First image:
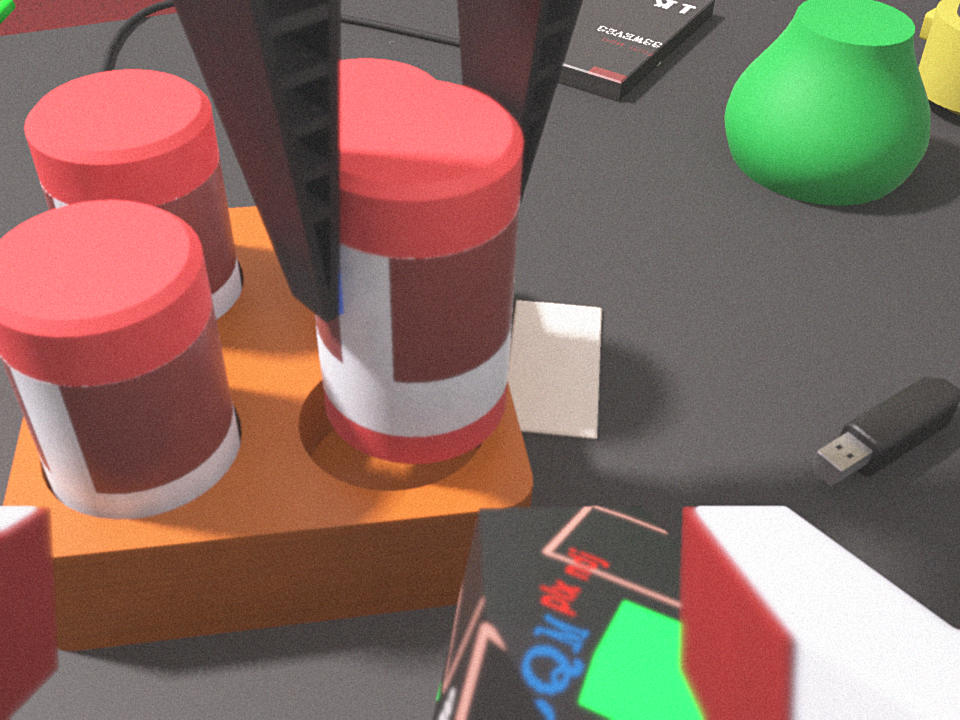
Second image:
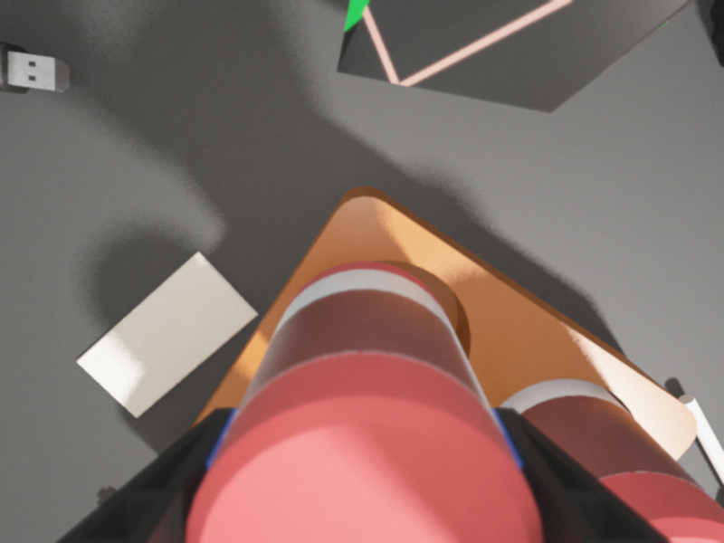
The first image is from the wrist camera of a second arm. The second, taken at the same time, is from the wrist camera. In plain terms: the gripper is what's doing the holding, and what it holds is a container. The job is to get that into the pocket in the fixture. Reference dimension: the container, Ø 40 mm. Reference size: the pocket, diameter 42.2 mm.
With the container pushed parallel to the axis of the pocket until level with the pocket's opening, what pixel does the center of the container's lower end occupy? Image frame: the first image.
(416, 412)
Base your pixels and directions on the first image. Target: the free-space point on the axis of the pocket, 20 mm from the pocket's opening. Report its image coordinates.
(390, 352)
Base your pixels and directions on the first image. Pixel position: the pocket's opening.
(393, 418)
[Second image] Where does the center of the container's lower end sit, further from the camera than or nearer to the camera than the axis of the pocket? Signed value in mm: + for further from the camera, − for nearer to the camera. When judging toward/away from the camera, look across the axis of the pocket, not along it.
-2.3
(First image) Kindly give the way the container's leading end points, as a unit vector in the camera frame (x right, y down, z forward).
[-0.03, 0.73, 0.68]
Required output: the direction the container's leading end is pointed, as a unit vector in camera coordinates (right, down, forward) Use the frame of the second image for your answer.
[0.00, -0.23, 0.97]
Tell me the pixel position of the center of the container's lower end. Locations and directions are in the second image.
(364, 341)
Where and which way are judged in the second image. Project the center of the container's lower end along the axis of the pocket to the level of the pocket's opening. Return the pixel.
(364, 336)
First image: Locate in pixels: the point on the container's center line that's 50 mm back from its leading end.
(412, 216)
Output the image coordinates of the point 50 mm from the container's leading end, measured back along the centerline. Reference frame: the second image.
(364, 467)
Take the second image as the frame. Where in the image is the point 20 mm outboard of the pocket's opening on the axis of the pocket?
(388, 379)
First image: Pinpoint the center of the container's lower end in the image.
(416, 402)
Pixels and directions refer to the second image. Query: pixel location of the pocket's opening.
(384, 344)
